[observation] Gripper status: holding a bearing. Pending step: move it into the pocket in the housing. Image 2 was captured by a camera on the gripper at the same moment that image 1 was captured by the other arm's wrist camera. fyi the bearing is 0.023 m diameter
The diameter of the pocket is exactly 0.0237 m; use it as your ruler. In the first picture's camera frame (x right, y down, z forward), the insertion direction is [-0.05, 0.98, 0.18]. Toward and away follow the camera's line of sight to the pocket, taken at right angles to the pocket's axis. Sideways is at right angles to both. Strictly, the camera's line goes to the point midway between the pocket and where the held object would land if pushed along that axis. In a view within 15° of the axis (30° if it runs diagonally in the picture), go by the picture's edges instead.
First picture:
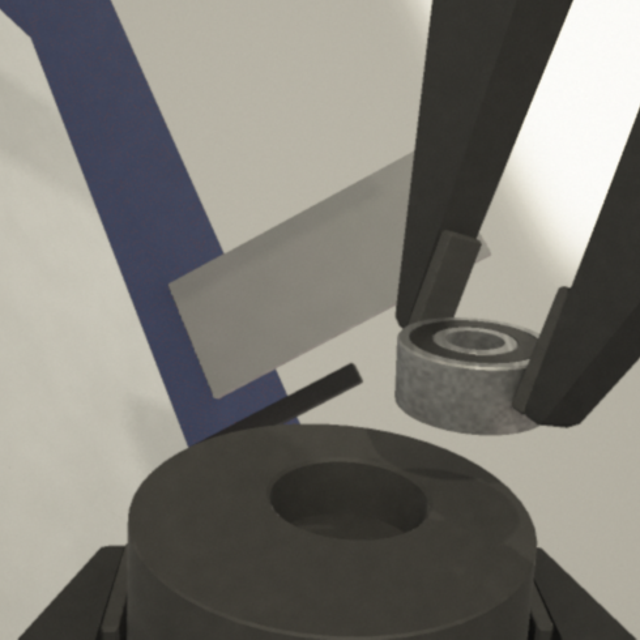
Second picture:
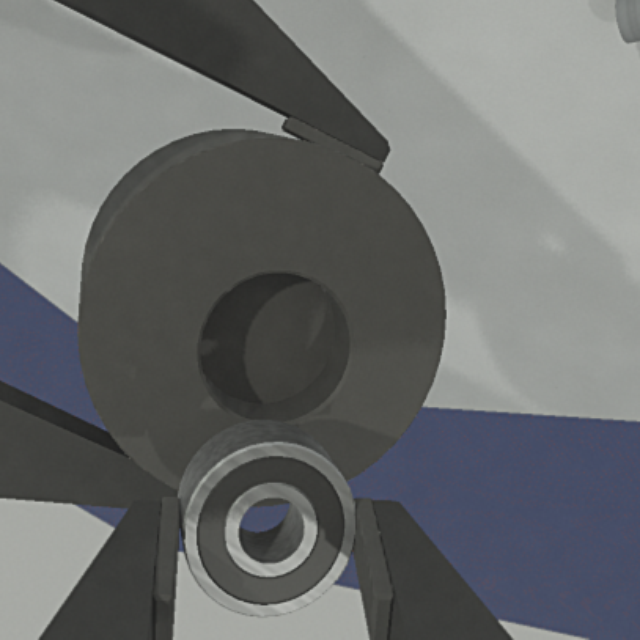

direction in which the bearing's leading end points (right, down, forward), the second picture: [-0.17, -0.04, 0.98]
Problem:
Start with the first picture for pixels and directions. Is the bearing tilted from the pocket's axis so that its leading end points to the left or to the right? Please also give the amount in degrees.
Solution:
right, 1.4°
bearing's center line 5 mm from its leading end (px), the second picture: (265, 515)
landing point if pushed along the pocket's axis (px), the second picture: (243, 462)
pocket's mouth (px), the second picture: (277, 349)
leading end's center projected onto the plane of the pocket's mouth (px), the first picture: (463, 486)
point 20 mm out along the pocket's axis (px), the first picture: (357, 366)
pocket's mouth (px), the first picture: (349, 494)
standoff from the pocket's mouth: 13.9 mm
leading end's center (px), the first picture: (470, 401)
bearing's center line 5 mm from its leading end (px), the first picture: (473, 370)
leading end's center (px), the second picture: (259, 501)
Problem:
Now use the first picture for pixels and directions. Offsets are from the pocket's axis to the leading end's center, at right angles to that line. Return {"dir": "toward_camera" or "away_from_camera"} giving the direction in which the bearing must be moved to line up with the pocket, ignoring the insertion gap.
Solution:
{"dir": "toward_camera"}
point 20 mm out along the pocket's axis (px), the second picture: (306, 389)
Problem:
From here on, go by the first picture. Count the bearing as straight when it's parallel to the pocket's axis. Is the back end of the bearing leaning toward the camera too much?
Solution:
Yes
